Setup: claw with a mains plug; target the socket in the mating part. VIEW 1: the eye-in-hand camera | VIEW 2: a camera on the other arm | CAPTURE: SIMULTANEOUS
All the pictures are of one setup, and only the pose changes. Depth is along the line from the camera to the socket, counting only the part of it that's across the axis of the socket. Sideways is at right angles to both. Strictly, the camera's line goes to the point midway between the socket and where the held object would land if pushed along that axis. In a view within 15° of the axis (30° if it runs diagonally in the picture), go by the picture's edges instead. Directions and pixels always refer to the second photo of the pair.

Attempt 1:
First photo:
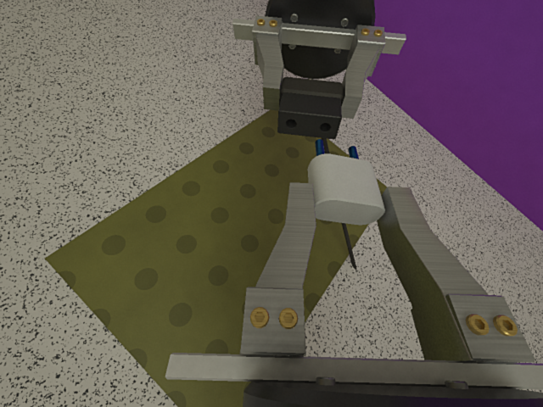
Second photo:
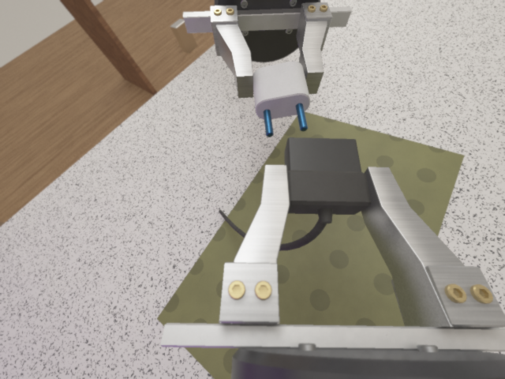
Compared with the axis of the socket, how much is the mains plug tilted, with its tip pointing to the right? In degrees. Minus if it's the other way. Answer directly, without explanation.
6

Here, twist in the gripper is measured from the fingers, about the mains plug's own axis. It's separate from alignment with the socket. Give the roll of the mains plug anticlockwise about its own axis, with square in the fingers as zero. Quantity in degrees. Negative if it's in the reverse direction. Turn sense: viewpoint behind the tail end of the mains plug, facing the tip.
-10

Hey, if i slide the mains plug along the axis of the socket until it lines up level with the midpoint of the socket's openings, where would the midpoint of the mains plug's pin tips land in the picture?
(287, 148)

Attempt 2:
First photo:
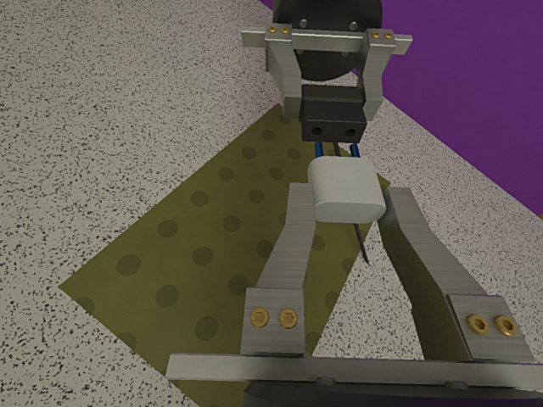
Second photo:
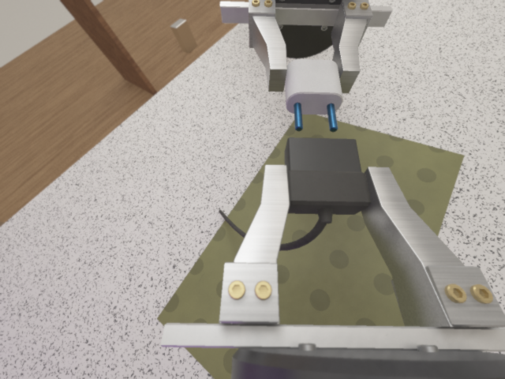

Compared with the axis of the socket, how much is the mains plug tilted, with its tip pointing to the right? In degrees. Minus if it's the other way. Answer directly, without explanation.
0

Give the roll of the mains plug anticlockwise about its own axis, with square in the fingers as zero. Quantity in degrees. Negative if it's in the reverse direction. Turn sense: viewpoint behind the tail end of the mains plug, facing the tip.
0

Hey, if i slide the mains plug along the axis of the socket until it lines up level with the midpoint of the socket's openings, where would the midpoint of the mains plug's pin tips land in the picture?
(318, 146)

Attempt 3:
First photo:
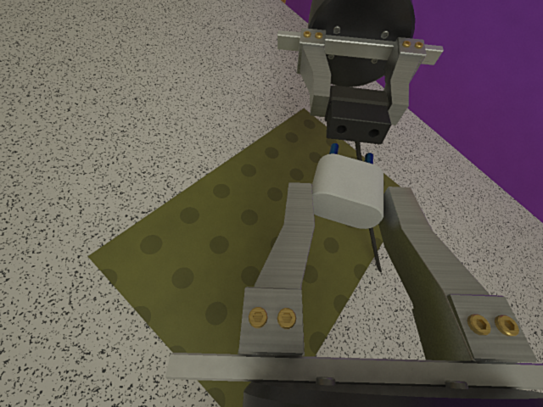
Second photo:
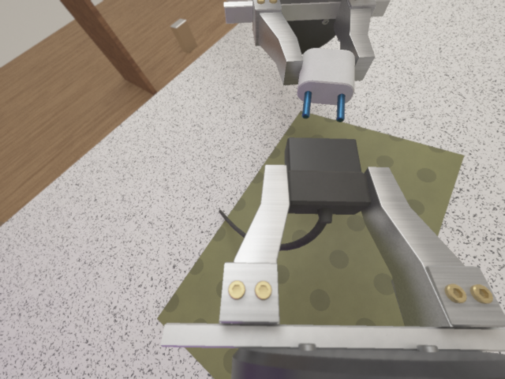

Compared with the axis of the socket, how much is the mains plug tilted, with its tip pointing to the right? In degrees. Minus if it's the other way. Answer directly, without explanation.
-9

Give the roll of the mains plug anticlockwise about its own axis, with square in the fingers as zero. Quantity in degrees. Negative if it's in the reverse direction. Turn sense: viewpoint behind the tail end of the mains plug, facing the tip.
-4

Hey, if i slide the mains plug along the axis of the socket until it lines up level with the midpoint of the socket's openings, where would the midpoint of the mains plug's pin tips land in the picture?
(326, 146)

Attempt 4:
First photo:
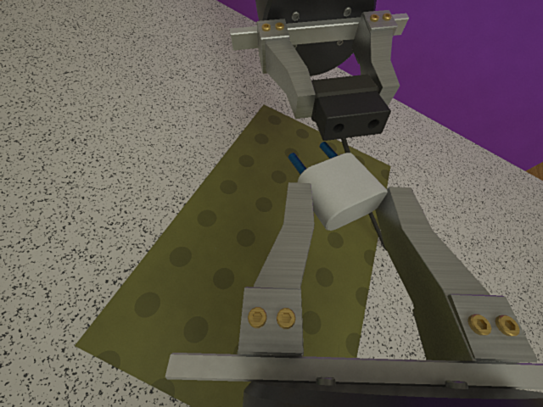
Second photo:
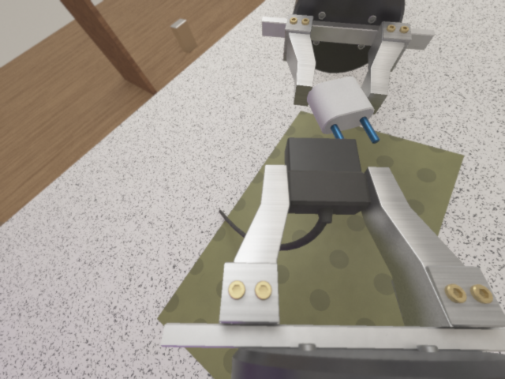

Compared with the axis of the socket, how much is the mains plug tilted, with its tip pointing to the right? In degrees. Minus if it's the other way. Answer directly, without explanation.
16

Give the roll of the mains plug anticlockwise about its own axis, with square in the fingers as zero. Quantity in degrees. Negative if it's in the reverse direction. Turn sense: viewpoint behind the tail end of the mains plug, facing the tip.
3

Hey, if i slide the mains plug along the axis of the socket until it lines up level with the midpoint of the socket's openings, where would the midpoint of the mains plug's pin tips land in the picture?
(362, 154)

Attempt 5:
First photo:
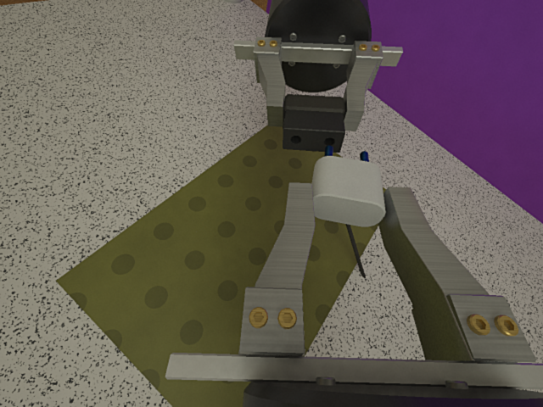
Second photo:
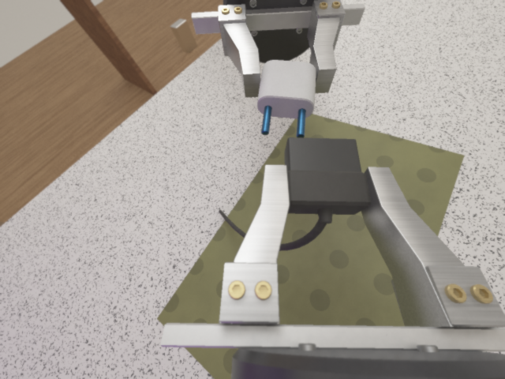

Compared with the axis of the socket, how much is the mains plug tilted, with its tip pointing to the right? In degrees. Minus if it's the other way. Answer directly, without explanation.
-7

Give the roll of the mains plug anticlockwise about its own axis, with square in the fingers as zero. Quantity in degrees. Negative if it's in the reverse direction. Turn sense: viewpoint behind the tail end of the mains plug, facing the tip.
-1

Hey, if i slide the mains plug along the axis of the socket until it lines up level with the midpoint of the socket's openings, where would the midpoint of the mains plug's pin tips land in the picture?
(282, 145)

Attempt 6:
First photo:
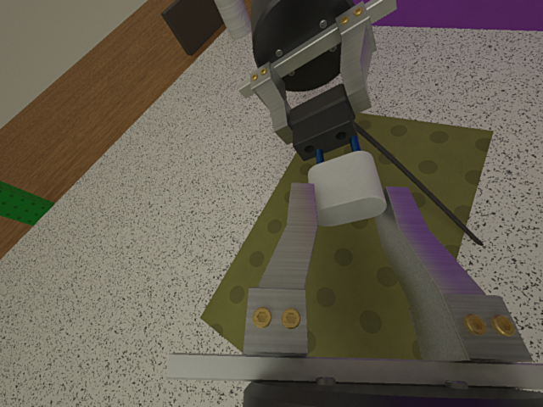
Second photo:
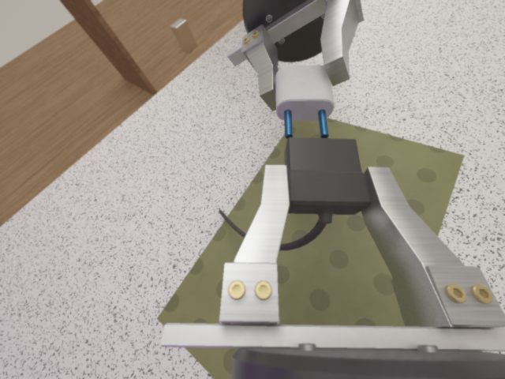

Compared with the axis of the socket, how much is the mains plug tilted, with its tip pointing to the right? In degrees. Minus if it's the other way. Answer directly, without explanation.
0

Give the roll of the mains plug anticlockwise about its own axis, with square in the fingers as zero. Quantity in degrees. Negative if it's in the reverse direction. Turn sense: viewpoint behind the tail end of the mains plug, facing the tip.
31

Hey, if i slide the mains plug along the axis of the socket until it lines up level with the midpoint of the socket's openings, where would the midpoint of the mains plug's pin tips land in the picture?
(307, 145)
